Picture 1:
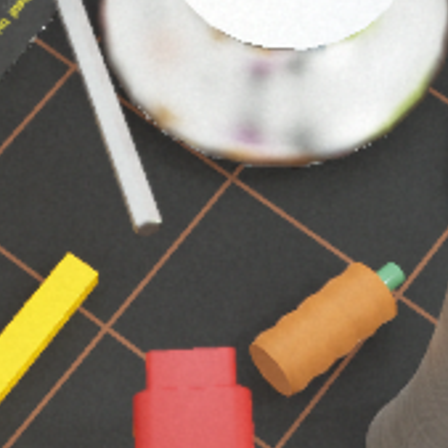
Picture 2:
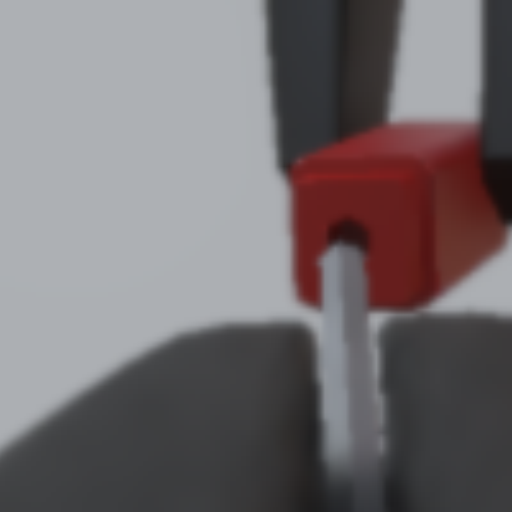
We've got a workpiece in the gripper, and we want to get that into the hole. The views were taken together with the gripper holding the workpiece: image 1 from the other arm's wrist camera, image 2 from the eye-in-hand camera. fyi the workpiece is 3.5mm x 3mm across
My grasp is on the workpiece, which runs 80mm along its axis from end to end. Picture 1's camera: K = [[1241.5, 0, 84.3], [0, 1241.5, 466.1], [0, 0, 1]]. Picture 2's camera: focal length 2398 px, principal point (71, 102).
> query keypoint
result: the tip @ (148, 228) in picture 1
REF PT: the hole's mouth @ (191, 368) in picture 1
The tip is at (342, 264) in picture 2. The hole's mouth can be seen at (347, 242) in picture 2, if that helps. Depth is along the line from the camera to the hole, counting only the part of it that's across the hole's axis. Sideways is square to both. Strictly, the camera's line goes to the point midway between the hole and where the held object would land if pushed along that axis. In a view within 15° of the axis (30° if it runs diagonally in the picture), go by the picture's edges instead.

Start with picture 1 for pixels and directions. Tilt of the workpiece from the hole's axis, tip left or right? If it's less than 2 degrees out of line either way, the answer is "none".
Right
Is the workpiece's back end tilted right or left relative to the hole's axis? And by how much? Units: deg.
Left, 15 degrees
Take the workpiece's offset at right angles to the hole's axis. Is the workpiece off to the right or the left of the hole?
It's off to the left.
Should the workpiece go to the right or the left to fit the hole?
It should go to the right.
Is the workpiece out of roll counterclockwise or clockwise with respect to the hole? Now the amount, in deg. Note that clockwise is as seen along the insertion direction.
Unclear from this view: probably between 6 degrees clockwise and 24 degrees counterclockwise. I'd look again from closer, or from another side.
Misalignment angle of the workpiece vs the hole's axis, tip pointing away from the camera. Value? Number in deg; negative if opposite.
-6
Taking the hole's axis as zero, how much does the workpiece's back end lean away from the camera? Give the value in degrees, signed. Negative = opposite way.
6
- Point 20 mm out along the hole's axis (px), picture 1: (184, 217)
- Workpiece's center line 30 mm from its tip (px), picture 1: (85, 49)
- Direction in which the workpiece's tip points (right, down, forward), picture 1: [0.25, 0.86, -0.44]
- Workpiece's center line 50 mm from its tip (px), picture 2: (355, 472)
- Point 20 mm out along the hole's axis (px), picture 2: (282, 278)
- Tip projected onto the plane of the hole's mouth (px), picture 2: (398, 232)
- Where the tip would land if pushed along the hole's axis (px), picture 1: (153, 368)
